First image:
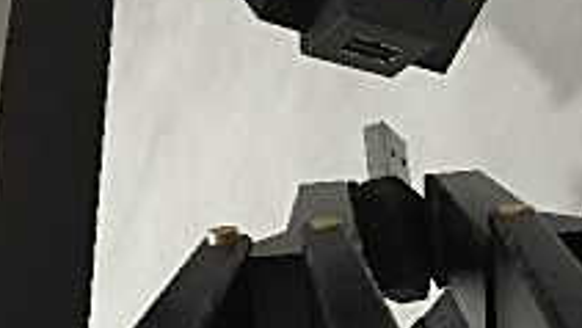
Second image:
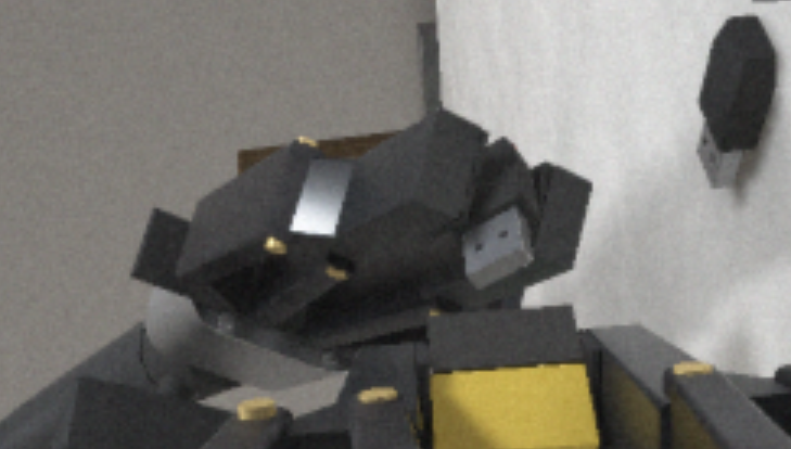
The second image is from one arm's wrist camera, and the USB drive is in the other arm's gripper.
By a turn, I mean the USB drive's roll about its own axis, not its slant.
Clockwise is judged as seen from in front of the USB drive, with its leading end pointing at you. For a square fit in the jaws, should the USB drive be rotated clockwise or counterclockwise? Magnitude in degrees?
Counterclockwise, 26°

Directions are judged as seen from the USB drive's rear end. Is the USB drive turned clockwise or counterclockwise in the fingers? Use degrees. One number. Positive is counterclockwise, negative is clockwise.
+26

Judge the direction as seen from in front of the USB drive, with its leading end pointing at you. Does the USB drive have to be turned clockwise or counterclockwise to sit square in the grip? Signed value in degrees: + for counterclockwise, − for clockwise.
+26

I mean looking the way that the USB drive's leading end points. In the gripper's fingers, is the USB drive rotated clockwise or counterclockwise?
Counterclockwise
